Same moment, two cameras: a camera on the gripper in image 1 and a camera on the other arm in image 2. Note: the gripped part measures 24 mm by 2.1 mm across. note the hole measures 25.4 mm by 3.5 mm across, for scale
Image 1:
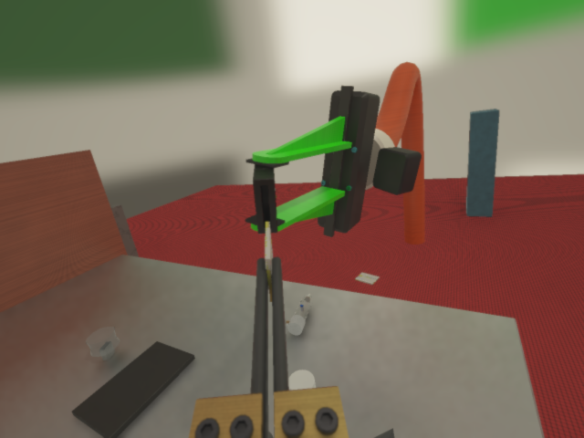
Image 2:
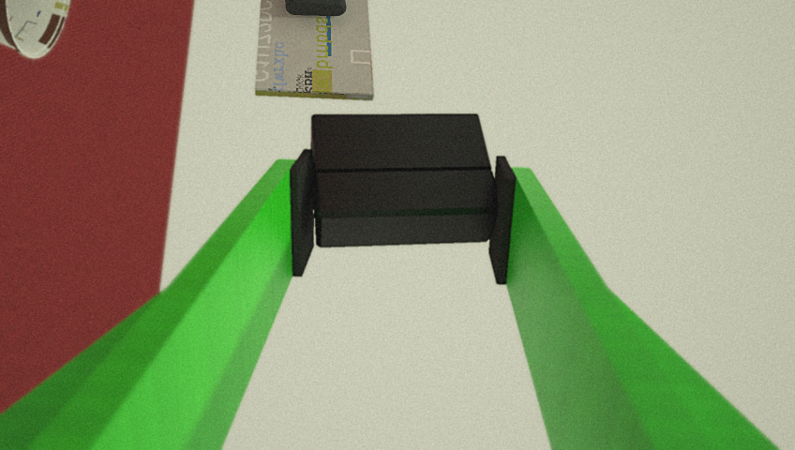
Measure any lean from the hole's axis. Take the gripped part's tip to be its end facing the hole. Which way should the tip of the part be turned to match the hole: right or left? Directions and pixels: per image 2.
Right

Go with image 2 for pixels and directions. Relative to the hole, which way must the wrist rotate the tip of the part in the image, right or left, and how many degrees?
Right, 3 degrees

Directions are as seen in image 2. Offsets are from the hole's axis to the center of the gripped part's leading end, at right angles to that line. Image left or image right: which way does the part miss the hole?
Image left

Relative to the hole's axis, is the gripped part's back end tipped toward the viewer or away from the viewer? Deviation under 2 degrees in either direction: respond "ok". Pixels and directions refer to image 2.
ok

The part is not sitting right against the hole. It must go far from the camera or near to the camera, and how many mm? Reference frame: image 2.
Far from the camera, by 2.9 mm.

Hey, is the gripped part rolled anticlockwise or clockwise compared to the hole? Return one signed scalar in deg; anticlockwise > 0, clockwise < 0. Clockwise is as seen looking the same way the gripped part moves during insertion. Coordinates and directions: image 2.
1

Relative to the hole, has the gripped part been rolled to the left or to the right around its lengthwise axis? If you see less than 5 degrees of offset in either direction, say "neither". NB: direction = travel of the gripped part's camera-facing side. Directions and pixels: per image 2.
neither

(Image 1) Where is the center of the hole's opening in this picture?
(265, 207)

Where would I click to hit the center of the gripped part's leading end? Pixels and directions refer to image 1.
(269, 241)

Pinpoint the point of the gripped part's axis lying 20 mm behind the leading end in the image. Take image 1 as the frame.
(269, 264)

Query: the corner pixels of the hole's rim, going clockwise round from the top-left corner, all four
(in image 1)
(260, 186), (267, 185), (270, 227), (264, 228)

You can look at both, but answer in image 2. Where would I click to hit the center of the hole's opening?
(393, 131)

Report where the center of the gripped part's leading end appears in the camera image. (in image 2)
(315, 95)

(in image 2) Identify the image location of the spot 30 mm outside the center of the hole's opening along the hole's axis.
(378, 31)

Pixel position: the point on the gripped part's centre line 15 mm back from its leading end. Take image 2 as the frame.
(314, 45)

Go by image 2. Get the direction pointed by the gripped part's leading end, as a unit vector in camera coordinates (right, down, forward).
[0.07, 0.83, -0.56]

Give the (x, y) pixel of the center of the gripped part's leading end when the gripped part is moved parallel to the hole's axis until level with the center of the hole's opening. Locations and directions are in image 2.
(317, 129)

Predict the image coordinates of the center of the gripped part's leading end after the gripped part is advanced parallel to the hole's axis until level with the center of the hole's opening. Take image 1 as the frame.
(269, 231)

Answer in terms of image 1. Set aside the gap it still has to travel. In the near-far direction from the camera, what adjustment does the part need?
Move it nearer the camera.

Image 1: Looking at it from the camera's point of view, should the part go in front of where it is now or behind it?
front
